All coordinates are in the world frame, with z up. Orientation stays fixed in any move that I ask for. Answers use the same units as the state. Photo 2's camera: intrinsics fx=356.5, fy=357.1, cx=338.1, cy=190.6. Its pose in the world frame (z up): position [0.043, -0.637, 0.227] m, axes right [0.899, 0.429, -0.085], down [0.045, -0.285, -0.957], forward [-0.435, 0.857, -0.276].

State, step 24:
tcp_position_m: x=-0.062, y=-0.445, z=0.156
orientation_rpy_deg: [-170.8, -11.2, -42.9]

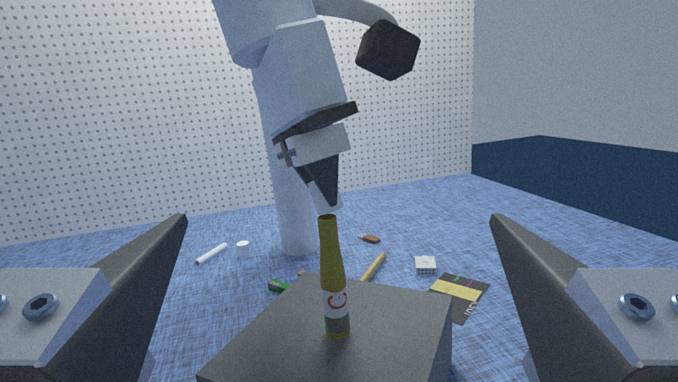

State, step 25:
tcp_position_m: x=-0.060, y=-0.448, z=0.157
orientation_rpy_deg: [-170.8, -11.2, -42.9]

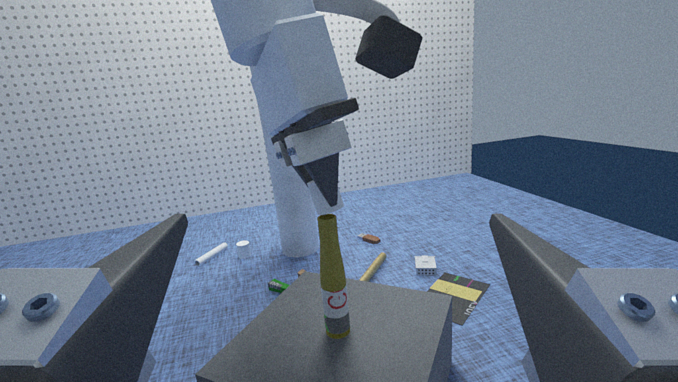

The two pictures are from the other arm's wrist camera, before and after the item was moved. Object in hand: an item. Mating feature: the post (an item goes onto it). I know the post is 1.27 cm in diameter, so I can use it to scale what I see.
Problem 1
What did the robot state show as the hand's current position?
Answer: x=-0.060, y=-0.448, z=0.157
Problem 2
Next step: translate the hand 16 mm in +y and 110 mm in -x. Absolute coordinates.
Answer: x=-0.170, y=-0.432, z=0.157
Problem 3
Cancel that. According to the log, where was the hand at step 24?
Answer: x=-0.062, y=-0.445, z=0.156
